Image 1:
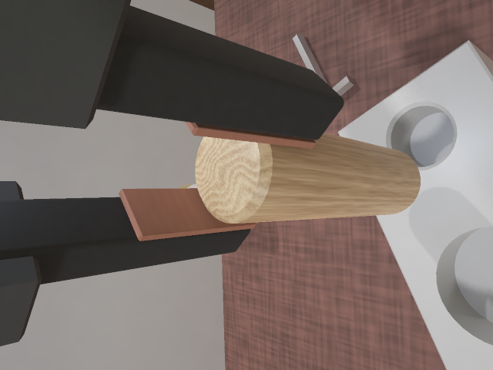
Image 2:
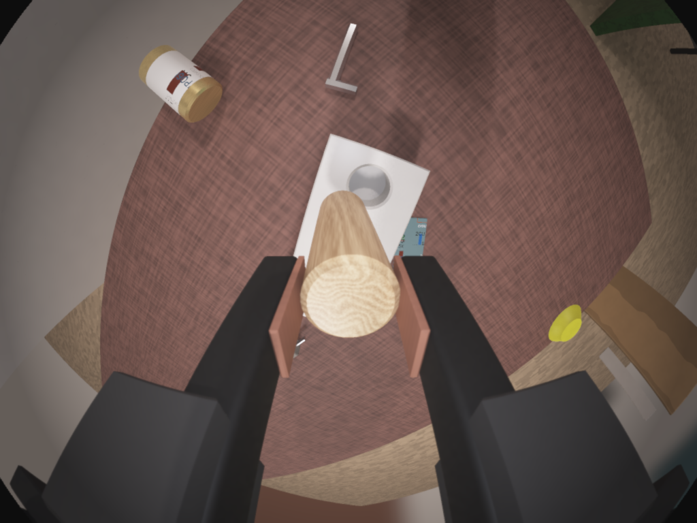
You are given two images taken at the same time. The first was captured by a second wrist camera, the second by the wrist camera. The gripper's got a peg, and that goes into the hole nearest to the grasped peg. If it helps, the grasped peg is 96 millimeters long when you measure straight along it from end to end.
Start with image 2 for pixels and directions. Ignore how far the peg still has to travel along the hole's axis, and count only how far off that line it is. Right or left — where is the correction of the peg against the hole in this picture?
Right

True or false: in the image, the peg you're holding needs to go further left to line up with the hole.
False

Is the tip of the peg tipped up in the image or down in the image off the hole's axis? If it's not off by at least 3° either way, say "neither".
neither

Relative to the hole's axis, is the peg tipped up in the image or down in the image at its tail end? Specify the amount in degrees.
0°

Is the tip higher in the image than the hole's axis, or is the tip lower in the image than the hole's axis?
lower

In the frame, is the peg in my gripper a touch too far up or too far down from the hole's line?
down

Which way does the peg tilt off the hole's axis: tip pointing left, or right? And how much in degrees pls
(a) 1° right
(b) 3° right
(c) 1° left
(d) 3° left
d

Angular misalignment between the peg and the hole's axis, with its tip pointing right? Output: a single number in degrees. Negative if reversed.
-3
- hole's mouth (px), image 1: x=418, y=136
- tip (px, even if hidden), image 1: x=388, y=182
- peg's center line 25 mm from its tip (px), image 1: x=361, y=179
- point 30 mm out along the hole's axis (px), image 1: x=389, y=129
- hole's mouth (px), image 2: x=369, y=187
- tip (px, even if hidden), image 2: x=342, y=212
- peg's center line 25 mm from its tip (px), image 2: x=343, y=224
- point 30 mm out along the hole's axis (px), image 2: x=373, y=195
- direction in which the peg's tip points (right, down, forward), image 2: [-0.05, -0.44, 0.90]
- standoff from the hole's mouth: 2.26 cm
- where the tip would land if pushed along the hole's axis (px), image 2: x=343, y=204
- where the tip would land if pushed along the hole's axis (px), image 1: x=410, y=182

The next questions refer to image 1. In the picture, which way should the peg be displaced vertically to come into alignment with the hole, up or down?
Up

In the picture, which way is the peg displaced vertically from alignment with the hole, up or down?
Down
